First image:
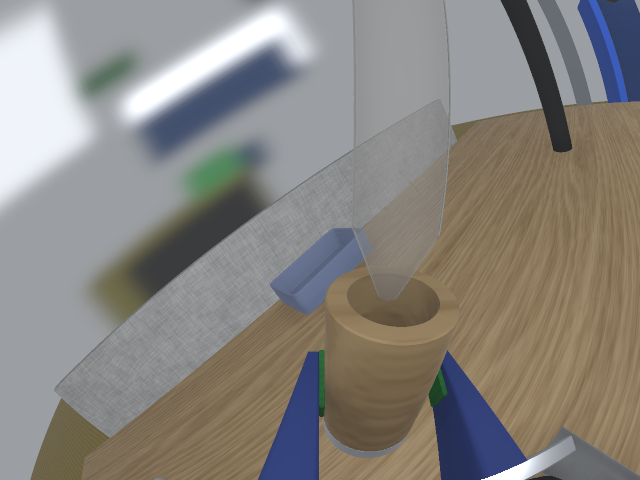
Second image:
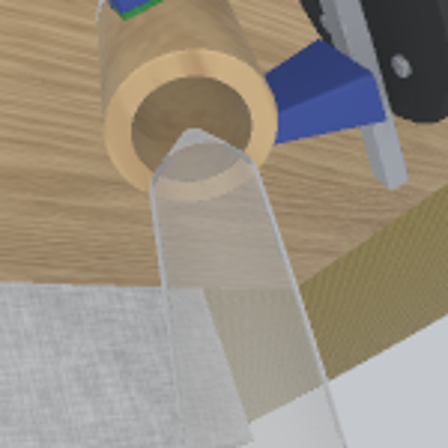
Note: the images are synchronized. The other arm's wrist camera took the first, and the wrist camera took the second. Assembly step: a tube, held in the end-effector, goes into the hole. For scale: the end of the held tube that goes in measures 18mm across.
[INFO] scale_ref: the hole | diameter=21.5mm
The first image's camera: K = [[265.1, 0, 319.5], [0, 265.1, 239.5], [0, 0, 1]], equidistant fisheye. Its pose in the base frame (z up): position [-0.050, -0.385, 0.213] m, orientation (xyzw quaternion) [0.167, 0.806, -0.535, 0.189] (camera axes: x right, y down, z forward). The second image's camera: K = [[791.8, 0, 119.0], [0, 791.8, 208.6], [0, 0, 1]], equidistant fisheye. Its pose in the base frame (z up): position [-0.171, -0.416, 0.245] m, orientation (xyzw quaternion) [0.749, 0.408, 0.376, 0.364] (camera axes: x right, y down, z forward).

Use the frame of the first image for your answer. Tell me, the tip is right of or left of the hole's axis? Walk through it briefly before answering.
Tip at (387, 295), hole at (394, 296)
Gap along the axis ≈ 0.2 mm
Pushed straight in, it lands at (387, 295)
Its miss has a component of 6.5 px left
Scale that way ≈ 4.37 px/mm
Offset = 6.5 / 4.37 = 1.5 mm
Answer: left
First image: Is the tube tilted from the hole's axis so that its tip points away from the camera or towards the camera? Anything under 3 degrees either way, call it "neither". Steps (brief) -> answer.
If it were straight, the tube would be seen about 57° from end-on
It's seen about 57° from end-on
Its tail end leans 57 - 57 = 0°
Answer: neither
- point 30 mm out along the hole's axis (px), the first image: (409, 158)
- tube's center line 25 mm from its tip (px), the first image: (399, 183)
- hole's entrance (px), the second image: (192, 131)
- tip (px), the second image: (193, 138)
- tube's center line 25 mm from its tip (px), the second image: (213, 223)
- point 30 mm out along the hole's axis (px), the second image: (217, 235)
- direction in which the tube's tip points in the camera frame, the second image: [-0.05, -0.58, 0.81]
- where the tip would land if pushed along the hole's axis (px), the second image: (193, 138)
